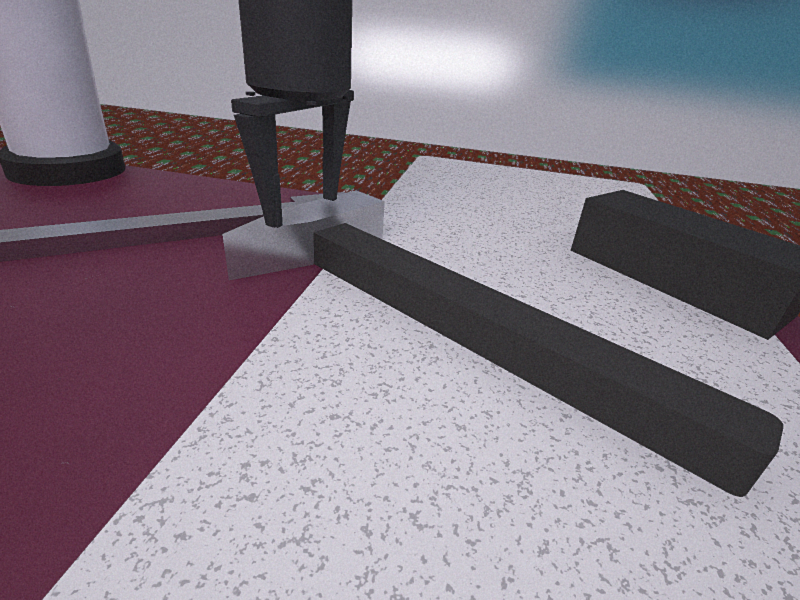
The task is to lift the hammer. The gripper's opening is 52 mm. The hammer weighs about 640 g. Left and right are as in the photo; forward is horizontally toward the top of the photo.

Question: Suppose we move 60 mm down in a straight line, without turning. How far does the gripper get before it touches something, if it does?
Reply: About 3 mm
